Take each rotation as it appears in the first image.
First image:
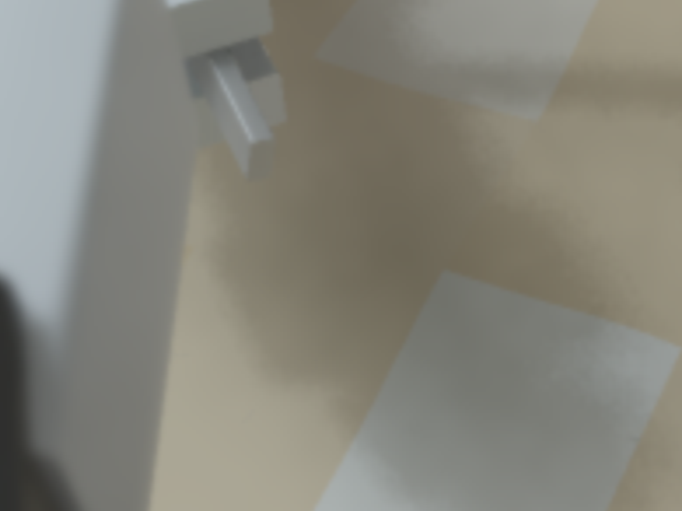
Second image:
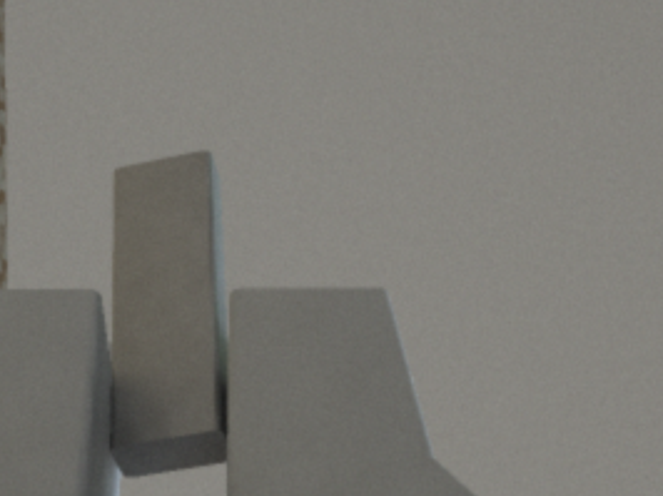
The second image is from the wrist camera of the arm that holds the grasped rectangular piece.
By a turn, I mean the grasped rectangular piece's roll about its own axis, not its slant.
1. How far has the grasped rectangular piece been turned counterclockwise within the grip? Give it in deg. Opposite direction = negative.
-12
